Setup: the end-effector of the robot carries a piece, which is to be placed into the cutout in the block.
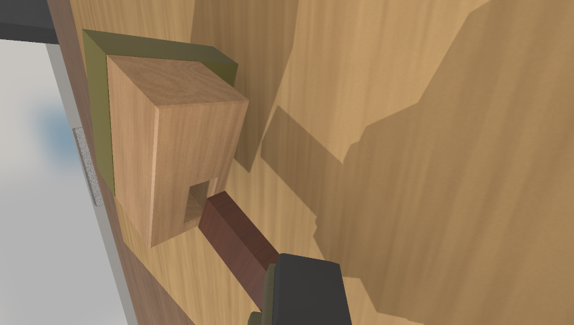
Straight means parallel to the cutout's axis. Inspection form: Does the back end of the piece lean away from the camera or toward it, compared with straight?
The back end leans 5° away from the camera.
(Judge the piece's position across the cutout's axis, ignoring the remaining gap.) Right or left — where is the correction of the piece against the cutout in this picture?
Left
